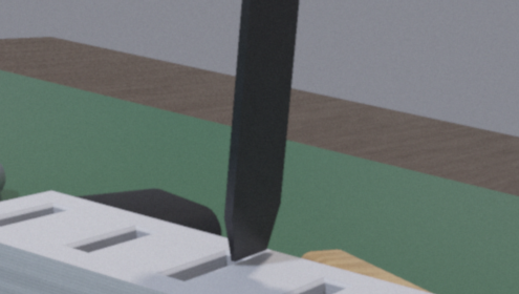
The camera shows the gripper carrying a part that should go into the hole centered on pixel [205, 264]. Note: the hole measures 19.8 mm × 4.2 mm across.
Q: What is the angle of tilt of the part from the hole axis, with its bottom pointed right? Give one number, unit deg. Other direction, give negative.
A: 2
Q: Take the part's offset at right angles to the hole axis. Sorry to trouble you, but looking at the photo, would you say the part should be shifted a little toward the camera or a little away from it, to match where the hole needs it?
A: toward
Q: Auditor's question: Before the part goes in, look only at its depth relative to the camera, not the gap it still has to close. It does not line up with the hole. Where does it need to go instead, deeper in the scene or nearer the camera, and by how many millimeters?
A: Nearer the camera, 6 mm
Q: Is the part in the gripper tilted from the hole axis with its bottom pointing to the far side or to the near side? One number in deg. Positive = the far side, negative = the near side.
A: -1
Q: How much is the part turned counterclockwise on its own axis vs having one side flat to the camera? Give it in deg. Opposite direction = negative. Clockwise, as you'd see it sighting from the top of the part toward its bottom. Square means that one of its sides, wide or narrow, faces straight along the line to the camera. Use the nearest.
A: -28
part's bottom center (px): (249, 255)
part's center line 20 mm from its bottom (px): (259, 140)
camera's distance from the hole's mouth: 21.7 cm
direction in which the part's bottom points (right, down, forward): [-0.07, 0.96, 0.26]
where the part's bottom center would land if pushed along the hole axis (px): (248, 259)
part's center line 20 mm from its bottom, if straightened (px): (262, 141)
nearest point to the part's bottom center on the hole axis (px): (206, 261)
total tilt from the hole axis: 2°
